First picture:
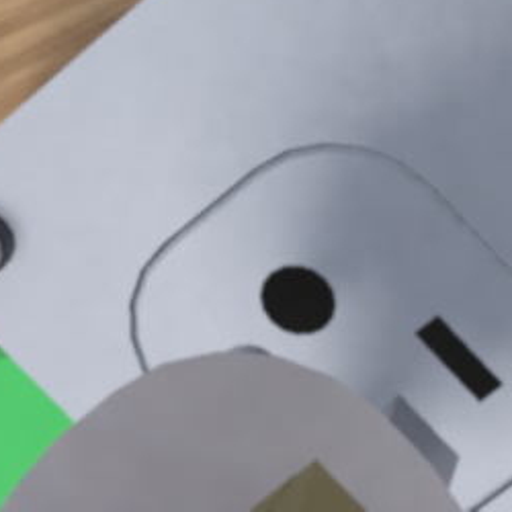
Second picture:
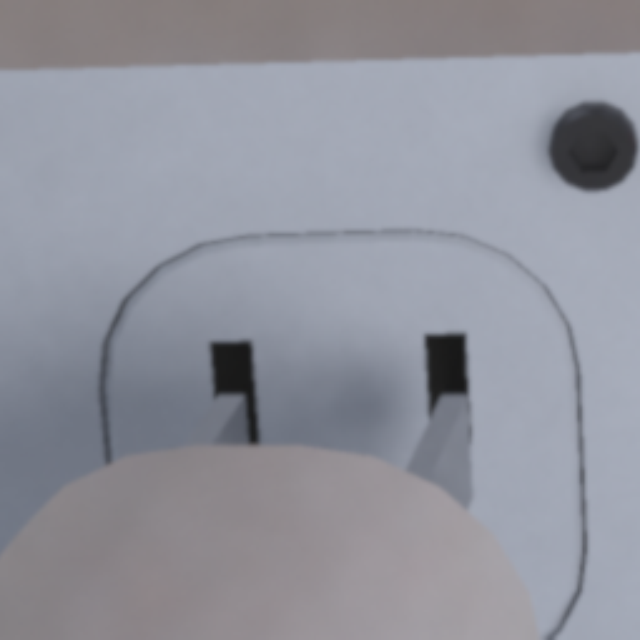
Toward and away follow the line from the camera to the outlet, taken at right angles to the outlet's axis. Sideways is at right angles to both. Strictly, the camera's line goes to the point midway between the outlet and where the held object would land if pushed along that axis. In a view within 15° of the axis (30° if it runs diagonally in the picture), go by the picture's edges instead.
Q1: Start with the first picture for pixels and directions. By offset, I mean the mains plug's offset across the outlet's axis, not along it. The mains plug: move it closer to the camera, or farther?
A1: Closer
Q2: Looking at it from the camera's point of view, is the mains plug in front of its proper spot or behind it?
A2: behind
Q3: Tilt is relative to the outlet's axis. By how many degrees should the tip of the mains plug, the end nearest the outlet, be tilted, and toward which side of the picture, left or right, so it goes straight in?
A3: 2° to the right
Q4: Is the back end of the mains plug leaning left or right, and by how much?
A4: Right, 2°
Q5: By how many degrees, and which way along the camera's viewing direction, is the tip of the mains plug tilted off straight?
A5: 5° away from the camera
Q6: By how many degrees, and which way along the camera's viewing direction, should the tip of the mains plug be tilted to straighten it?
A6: 5° toward the camera
